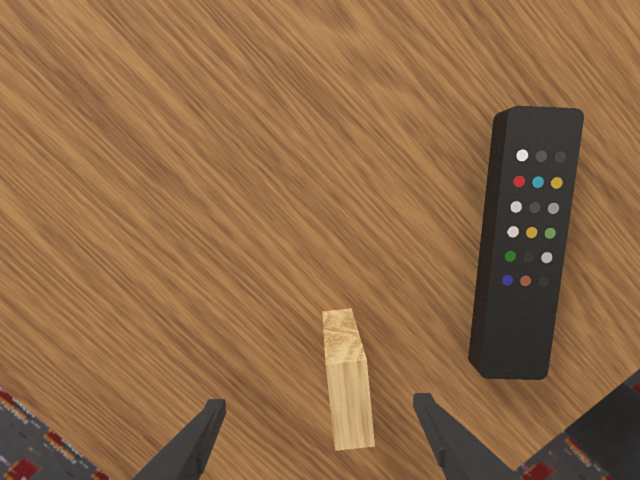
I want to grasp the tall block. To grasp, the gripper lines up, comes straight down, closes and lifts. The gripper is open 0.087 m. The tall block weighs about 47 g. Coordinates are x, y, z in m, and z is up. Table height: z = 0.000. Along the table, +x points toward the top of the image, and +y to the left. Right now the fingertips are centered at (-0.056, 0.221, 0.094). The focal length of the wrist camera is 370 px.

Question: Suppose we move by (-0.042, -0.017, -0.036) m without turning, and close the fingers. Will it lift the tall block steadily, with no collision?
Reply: No.

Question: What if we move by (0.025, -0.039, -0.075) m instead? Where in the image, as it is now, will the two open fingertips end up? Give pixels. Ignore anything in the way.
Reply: (311, 302) and (443, 298)

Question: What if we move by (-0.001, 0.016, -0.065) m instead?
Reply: (225, 347) and (361, 343)
